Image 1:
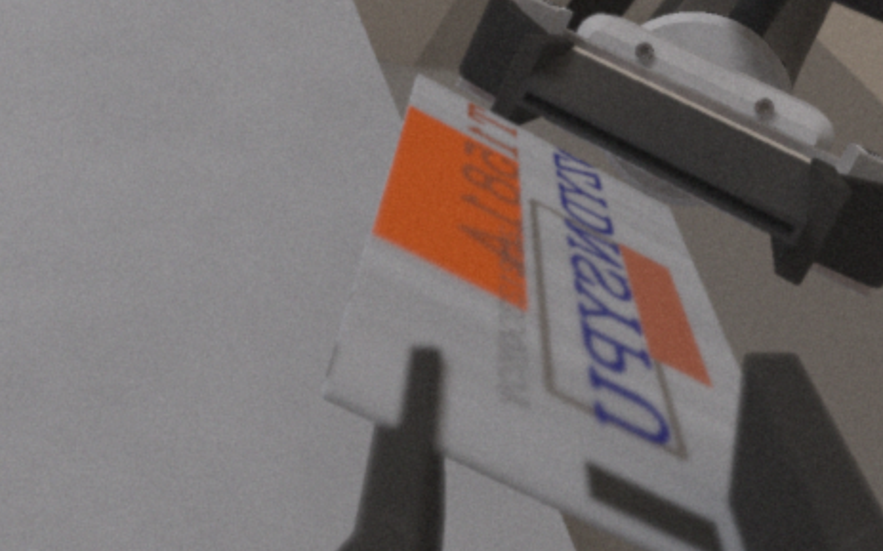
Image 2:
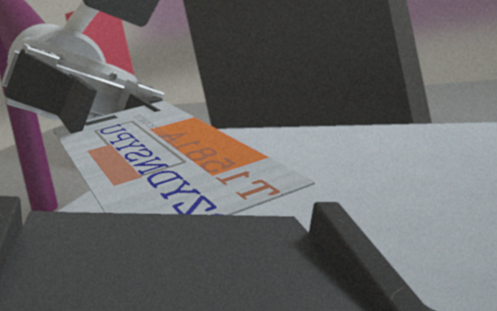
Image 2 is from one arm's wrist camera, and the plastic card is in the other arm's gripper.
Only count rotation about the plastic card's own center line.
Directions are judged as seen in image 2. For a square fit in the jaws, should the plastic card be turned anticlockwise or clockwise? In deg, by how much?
clockwise, 29.5°
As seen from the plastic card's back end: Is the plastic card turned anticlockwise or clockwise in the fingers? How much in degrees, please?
clockwise, 29.5°
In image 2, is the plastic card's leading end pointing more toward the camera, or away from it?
toward
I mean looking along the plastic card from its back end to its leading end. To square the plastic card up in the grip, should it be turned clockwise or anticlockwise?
anticlockwise
